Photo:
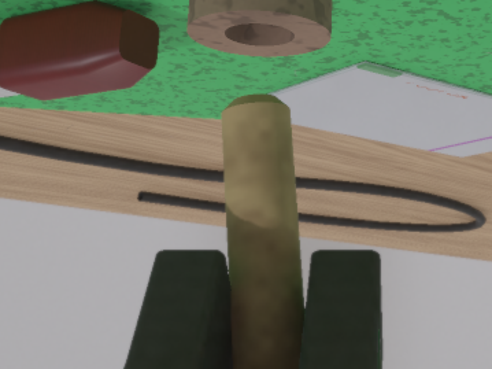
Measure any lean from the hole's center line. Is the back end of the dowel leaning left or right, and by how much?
Right, 6°
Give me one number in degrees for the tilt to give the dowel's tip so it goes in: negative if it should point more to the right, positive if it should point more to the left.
-6°
